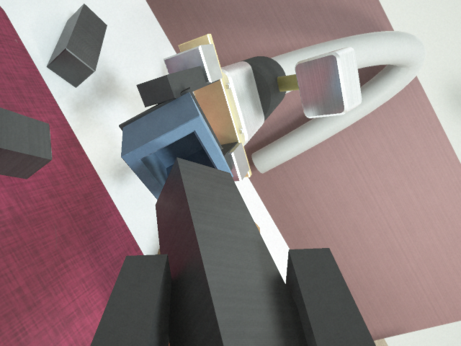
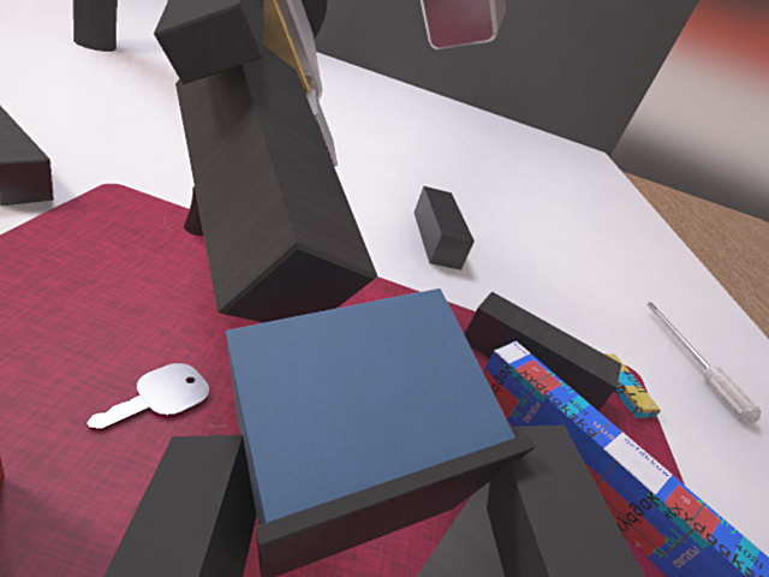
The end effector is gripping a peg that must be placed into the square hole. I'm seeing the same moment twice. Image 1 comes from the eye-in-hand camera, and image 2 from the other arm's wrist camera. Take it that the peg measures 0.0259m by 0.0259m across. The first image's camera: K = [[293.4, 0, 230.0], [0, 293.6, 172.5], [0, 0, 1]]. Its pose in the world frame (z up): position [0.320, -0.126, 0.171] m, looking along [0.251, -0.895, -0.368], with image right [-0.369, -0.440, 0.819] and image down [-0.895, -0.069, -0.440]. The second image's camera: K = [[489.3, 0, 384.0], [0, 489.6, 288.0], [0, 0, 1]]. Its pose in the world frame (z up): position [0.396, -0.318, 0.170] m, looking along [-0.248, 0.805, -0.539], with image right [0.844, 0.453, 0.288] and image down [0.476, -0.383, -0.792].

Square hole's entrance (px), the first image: (181, 168)
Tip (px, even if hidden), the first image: (192, 187)
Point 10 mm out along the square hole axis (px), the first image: (184, 179)
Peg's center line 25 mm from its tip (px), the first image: (203, 225)
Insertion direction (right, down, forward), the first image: [-0.26, -0.55, 0.79]
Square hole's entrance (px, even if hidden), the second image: (329, 358)
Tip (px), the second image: (302, 296)
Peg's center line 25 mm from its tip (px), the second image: (278, 214)
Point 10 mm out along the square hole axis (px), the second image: (317, 320)
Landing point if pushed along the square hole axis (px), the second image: (321, 356)
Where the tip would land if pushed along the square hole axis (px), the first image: (187, 169)

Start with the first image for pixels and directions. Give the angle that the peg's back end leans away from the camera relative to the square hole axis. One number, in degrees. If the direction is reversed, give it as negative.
-1

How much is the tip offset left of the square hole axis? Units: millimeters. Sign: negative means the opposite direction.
-2.6

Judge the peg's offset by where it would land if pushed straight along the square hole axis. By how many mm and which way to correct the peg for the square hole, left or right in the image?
2.6 mm left

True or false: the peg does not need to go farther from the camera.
True

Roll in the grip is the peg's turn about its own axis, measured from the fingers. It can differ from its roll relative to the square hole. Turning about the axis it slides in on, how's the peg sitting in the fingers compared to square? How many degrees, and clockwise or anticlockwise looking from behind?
29 degrees clockwise

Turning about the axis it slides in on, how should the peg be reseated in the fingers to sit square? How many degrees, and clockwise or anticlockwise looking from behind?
29 degrees anticlockwise

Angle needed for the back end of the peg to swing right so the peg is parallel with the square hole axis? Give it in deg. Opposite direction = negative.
-1

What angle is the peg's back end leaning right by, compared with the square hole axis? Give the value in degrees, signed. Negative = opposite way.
1
